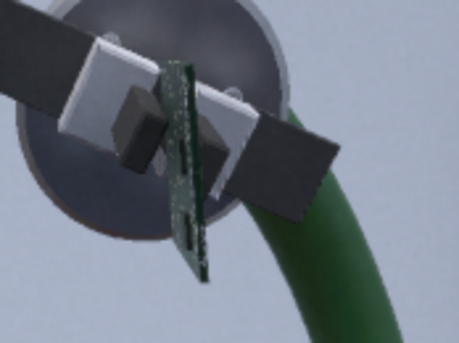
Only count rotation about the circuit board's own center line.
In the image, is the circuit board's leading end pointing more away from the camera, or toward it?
toward
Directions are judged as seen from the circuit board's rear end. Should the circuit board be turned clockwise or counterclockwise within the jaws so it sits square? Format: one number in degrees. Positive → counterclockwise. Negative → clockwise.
31
